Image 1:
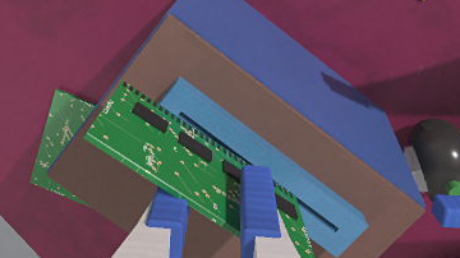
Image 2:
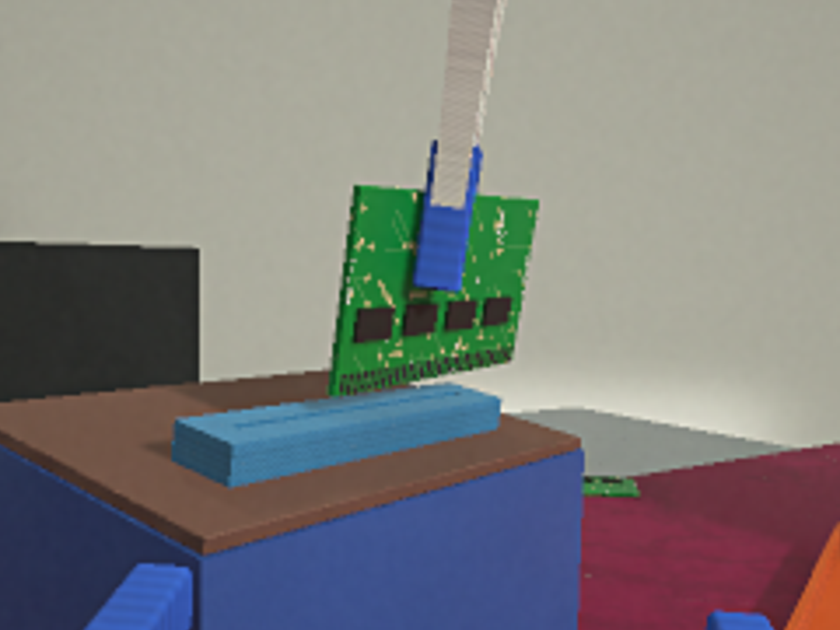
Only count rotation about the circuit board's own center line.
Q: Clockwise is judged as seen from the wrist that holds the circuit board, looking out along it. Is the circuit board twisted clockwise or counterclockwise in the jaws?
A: clockwise
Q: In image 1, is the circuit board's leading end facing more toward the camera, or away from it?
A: away
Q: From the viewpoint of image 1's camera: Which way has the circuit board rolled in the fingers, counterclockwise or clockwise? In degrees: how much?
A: clockwise, 32 degrees
